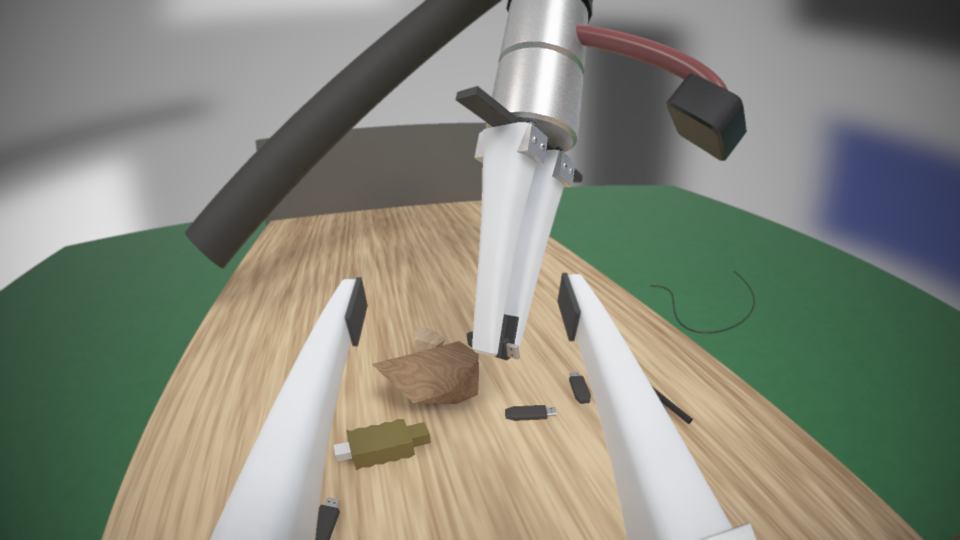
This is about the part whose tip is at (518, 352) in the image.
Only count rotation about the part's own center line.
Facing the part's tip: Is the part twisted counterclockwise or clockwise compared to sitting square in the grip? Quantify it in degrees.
counterclockwise, 28°
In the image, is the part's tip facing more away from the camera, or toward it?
toward
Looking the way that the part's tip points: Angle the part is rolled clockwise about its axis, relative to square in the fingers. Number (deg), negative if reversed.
28
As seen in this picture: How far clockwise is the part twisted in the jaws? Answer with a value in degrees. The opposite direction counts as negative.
-28
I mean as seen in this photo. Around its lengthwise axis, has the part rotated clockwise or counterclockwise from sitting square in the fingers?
counterclockwise
